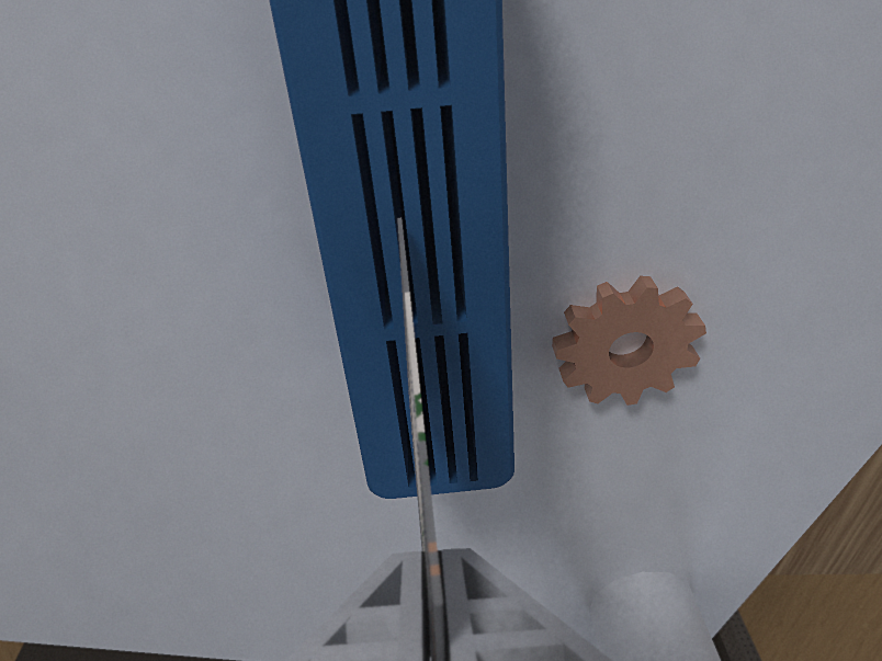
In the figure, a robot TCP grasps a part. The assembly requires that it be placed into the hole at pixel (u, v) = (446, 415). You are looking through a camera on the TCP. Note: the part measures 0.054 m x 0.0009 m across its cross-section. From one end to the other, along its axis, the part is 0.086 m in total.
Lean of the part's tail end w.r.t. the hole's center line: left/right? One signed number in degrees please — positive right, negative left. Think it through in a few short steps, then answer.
Tip at x=405, y=316
50 mm back along its center line: x=421, y=489
If it were straight, that would be at x=409, y=491
The difference has a component of 12.6 px right
At about 5.82 px/mm, that's 12.6 / 5.82 = 2.2 mm
Its tail end leans asin(2.2 / 50) = 3° that way, so its tip points left
=> +3

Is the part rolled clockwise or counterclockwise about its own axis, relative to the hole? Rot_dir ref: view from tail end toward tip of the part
Clockwise

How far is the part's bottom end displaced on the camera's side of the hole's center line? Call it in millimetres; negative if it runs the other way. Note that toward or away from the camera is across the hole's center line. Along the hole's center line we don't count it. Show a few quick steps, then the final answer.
Tip at x=405, y=316, hole at x=446, y=415
Gap along the axis ≈ 2.8 mm
Pushed straight in, it lands at x=405, y=310
Its miss has a component of 107.5 px closer to the camera
Scale that way ≈ 2.96 px/mm
Offset = 107.5 / 2.96 = 36.3 mm
=> +36.3

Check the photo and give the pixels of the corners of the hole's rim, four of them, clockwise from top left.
x=434, y=336, x=443, y=335, x=457, y=482, x=449, y=483

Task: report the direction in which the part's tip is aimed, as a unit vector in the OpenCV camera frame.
[-0.11, -0.49, 0.87]
